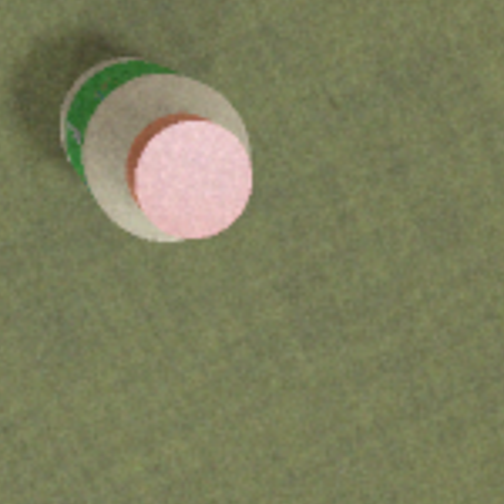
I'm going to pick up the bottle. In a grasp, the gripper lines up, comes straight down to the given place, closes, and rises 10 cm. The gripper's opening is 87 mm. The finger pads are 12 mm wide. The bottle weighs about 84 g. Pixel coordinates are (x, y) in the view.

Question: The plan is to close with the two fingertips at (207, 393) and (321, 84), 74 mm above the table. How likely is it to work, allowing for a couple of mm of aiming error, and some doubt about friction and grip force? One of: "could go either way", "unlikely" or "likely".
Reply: unlikely
